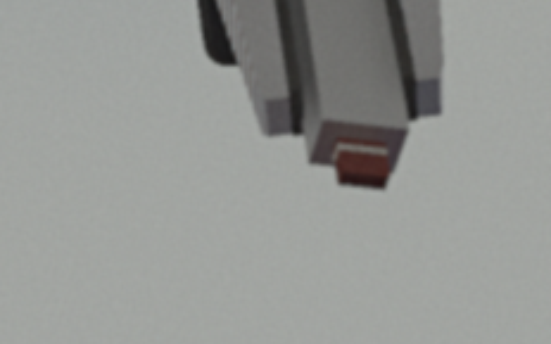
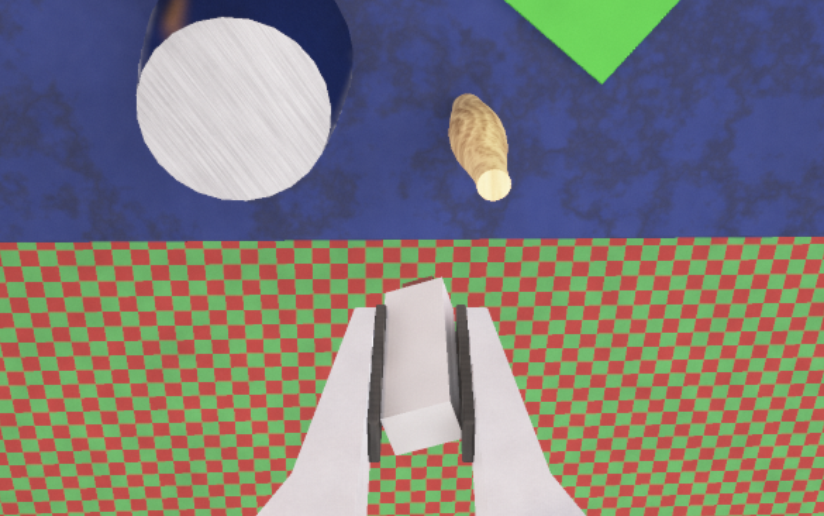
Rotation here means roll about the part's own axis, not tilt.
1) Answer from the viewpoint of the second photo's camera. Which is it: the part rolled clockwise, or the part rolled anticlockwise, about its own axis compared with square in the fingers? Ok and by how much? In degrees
Anticlockwise, 18°

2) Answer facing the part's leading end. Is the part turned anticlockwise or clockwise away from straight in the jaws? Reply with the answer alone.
Clockwise
